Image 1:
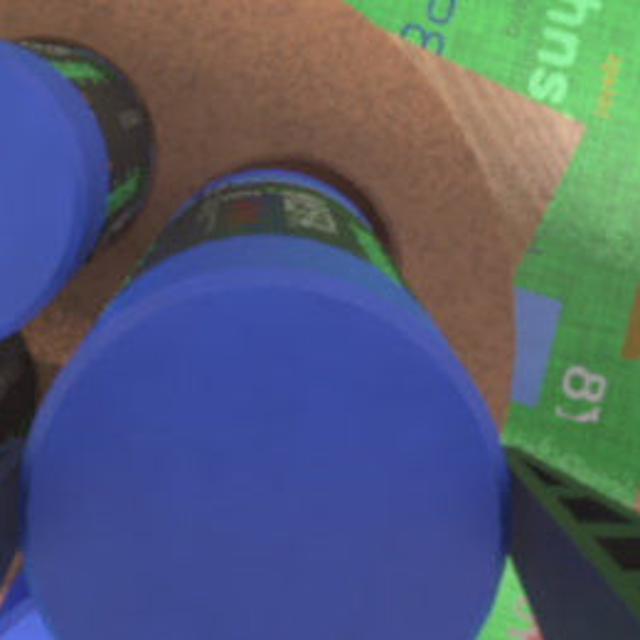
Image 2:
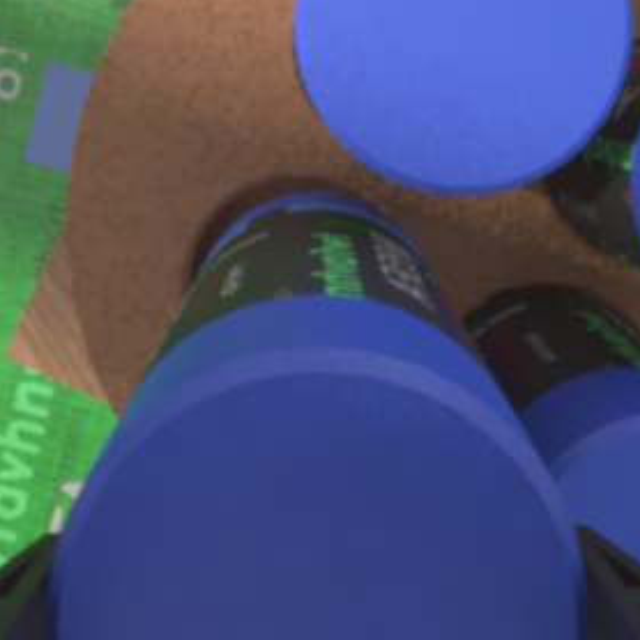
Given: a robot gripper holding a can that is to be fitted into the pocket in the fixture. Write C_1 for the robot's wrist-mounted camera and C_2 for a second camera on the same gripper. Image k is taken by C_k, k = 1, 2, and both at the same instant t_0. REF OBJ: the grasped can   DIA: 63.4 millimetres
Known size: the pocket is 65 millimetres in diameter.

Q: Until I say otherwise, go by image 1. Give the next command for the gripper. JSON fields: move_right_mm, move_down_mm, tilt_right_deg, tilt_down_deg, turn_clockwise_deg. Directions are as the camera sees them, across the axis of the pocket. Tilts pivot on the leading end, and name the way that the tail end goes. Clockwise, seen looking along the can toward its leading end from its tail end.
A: {"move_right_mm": 4.8, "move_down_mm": 0.2, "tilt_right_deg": 0, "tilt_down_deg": 0, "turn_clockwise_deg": 0}
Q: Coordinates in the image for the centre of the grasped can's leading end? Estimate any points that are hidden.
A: (267, 287)
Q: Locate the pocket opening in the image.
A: (283, 270)
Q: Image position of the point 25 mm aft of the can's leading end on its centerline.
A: (266, 315)
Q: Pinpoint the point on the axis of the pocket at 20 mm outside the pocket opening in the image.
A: (285, 289)
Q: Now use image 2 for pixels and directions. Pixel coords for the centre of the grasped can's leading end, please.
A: (315, 309)
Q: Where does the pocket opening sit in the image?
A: (299, 288)
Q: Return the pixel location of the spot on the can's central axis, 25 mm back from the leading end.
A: (316, 345)
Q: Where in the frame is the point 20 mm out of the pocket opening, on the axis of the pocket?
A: (297, 310)
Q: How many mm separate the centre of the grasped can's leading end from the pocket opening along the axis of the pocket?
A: 18.7 mm
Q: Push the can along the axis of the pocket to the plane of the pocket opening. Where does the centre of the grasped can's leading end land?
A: (315, 288)
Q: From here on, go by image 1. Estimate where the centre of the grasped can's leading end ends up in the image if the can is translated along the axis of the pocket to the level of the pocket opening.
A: (267, 270)
